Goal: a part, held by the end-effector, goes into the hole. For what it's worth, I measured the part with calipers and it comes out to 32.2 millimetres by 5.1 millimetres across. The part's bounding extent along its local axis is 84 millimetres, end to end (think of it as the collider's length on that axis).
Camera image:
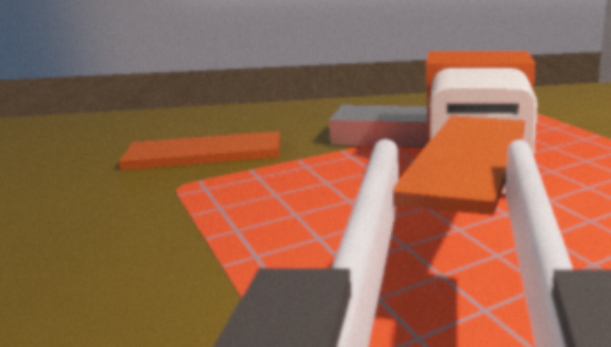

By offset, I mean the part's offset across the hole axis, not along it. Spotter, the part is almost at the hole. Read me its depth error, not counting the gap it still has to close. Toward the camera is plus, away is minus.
-1 mm
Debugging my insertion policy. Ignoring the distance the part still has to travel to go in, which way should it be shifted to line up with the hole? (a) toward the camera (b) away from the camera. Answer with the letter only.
a
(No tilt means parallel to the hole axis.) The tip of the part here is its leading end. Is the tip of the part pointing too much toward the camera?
No
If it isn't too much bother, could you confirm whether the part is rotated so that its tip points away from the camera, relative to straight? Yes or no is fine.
Yes
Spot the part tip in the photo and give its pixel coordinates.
[487, 123]
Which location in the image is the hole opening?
[482, 109]
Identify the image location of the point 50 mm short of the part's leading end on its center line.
[463, 164]
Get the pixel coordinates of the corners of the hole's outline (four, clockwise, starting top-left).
[446, 103], [519, 103], [518, 115], [446, 115]
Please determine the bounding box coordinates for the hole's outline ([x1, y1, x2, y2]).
[446, 103, 519, 115]
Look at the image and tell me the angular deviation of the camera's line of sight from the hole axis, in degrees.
16.5 deg
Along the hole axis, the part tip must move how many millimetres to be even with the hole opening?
Unclear at this size: roughly 0 to 23 mm. A closer look would settle it.
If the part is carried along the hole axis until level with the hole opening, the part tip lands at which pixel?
[485, 112]
